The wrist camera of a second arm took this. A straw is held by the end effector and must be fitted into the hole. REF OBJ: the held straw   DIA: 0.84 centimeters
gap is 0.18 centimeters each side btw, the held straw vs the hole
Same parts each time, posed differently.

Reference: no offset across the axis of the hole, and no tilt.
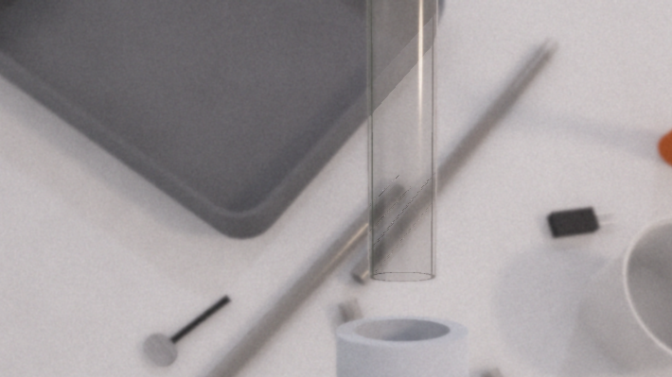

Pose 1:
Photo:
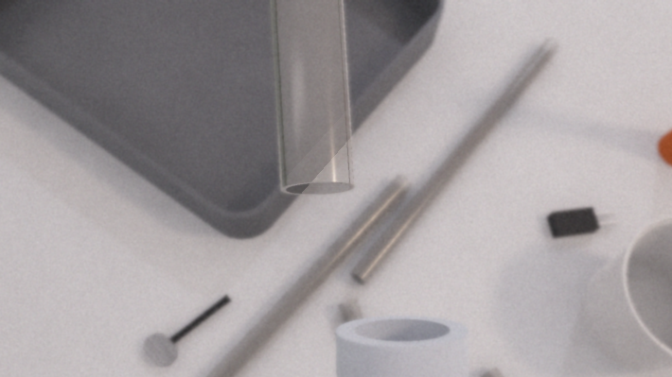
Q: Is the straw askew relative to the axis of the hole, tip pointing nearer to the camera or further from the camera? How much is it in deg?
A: nearer, 9 degrees

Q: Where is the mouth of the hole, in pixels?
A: (402, 329)

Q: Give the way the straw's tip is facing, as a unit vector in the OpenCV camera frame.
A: [0.07, 1.00, -0.05]

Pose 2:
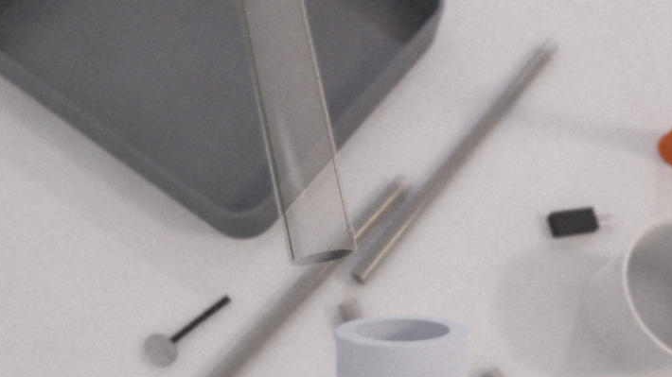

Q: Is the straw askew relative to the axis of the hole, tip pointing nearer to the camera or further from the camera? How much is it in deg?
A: nearer, 16 degrees

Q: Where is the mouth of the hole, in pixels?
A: (402, 329)

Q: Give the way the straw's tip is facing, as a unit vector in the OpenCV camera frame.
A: [0.22, 0.96, -0.15]

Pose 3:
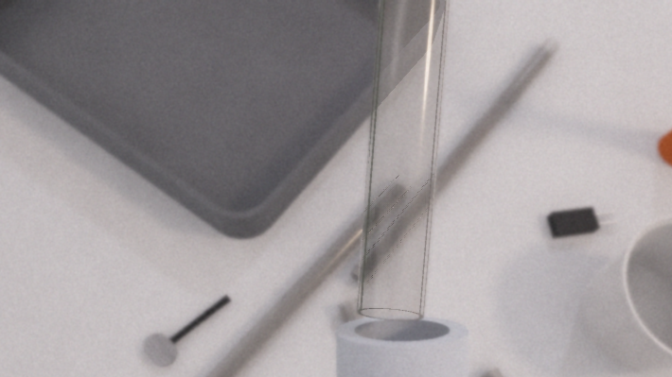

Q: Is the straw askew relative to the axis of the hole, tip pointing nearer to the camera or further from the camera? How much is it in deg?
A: nearer, 2 degrees

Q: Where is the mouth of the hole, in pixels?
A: (402, 329)

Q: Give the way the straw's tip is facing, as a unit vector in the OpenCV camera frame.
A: [-0.08, 0.99, 0.06]

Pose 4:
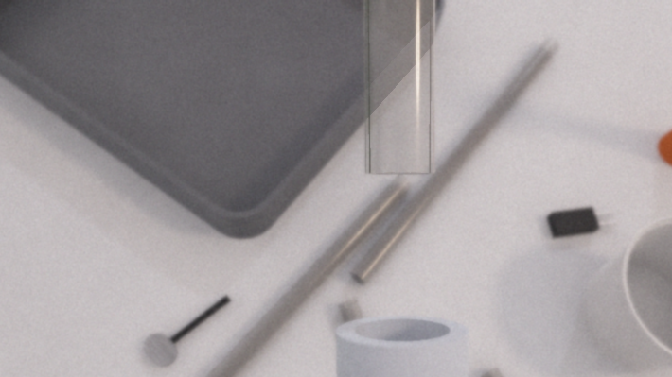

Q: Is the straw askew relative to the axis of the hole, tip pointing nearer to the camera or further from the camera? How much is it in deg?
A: 0 degrees

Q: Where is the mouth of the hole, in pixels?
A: (402, 329)

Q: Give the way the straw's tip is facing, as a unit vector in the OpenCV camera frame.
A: [0.00, 0.99, 0.11]

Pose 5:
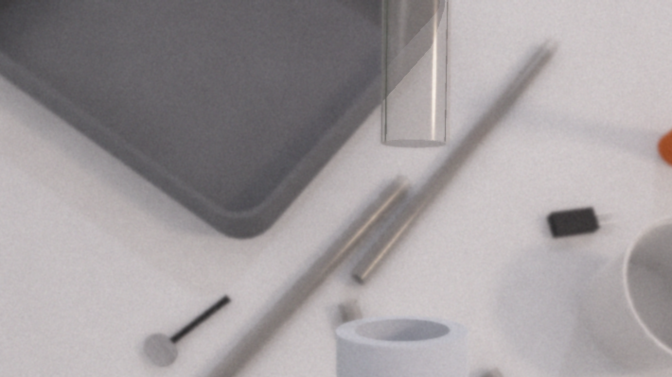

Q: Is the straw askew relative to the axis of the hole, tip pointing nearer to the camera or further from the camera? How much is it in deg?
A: nearer, 2 degrees

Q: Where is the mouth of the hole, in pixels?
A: (402, 329)

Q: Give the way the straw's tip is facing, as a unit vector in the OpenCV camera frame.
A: [-0.01, 1.00, 0.06]

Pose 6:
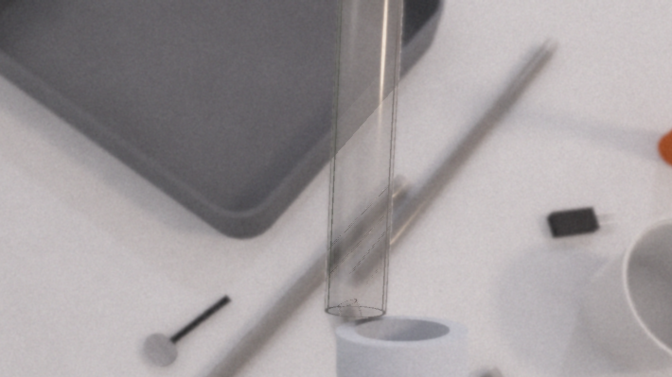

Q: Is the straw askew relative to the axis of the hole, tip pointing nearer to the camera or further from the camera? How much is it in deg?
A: nearer, 1 degree

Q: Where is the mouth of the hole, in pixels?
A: (402, 329)

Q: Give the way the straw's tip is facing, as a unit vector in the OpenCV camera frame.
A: [-0.05, 1.00, 0.08]

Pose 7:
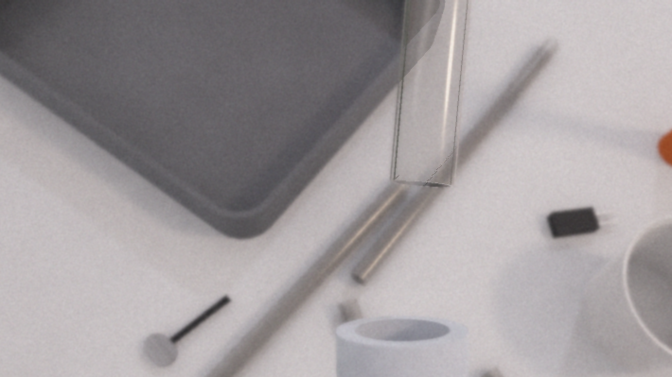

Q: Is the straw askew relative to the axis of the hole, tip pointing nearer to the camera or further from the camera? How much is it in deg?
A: nearer, 3 degrees

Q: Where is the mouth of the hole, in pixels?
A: (402, 329)

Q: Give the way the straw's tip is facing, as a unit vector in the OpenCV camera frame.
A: [-0.09, 0.99, 0.05]
